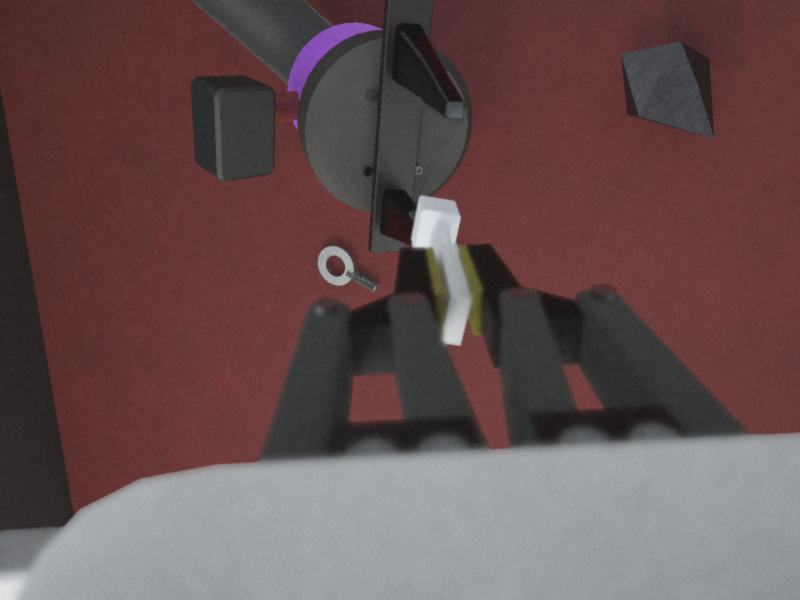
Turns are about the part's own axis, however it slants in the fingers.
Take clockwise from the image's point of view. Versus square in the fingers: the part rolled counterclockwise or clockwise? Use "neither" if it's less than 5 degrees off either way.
clockwise
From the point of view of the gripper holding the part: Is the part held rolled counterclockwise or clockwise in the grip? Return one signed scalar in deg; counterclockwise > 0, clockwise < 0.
-12
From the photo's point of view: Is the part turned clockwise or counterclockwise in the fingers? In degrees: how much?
12 degrees clockwise
